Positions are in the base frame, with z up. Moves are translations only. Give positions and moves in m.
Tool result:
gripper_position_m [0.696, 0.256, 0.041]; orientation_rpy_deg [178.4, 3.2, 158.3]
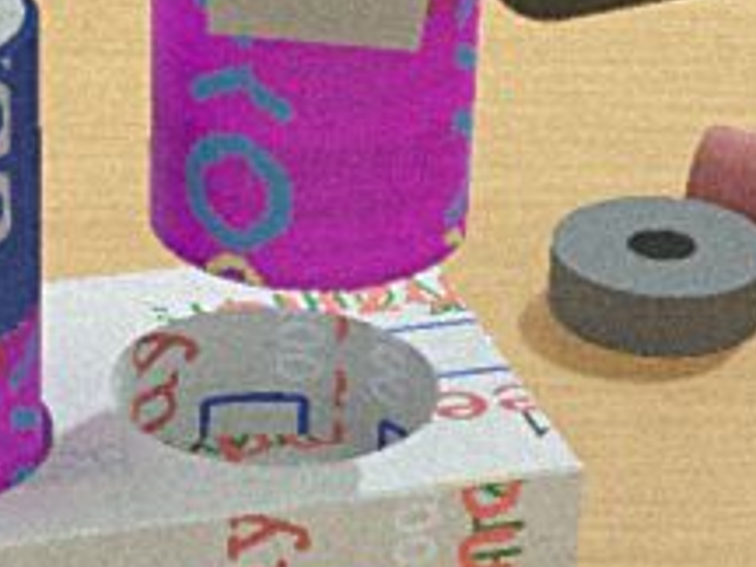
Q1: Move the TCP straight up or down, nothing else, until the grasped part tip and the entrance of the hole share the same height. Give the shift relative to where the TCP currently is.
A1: [0.000, 0.000, -0.017]
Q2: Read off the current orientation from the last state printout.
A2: [178.4, 3.2, 158.3]
